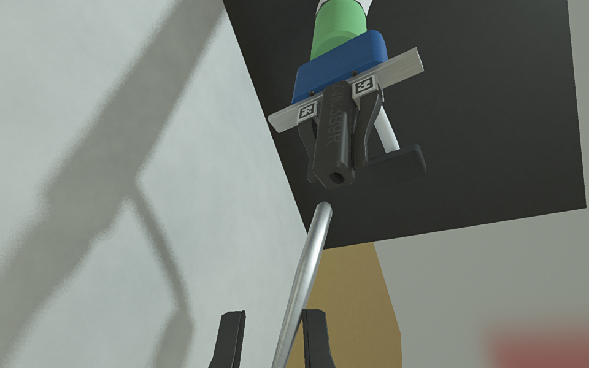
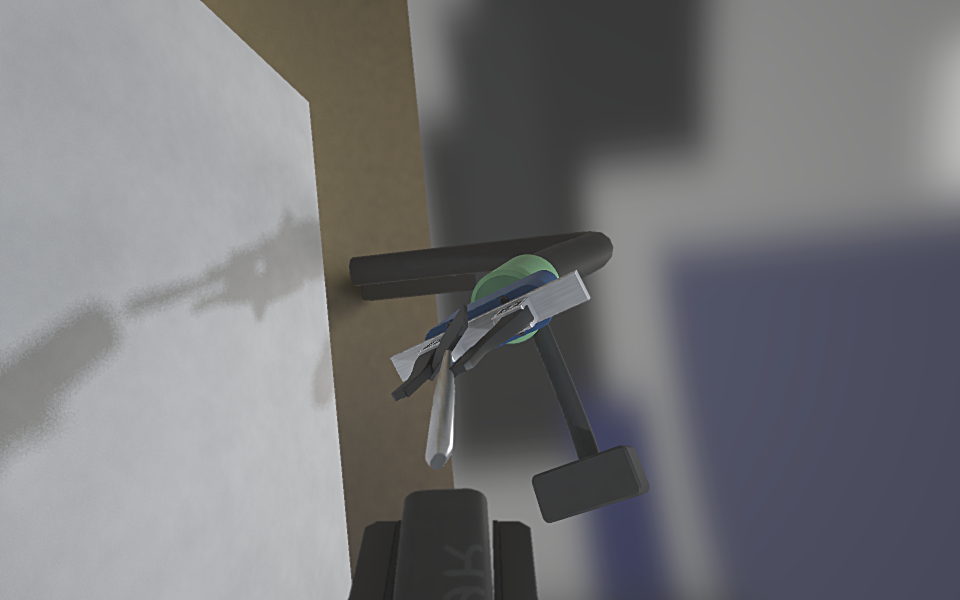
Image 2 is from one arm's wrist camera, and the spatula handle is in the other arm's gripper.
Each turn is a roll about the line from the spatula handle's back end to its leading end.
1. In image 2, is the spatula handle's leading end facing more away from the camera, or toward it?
Toward
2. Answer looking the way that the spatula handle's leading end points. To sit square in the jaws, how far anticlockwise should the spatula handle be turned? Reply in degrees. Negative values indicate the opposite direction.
28
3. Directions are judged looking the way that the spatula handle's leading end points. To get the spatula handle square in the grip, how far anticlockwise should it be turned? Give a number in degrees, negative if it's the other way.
28
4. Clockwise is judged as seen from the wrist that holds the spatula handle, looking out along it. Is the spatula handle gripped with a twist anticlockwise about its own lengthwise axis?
No
